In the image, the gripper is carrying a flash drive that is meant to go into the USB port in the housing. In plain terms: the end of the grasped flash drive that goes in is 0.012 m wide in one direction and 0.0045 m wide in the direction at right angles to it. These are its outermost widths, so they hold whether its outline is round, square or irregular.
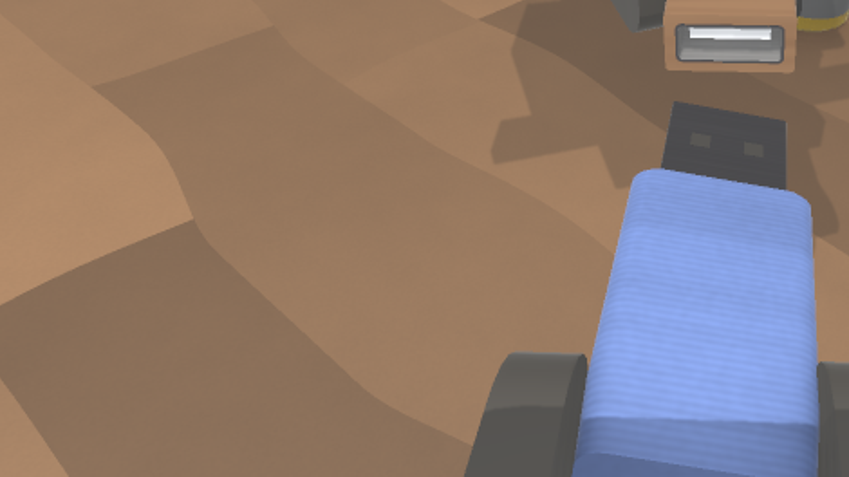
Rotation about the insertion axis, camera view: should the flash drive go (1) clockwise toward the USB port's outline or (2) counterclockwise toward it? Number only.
2
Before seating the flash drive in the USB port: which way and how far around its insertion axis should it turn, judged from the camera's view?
counterclockwise 10.1°
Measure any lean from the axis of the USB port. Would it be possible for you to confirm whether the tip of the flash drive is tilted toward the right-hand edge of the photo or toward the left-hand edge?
It is tilted toward the right-hand edge.
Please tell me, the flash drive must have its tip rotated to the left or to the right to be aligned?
To the left.
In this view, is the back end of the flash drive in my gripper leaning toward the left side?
Yes
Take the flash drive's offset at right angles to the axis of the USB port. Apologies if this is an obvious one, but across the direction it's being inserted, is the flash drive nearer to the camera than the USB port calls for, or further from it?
further
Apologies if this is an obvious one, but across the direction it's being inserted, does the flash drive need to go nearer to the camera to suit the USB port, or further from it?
nearer
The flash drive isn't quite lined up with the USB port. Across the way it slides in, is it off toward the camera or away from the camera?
away
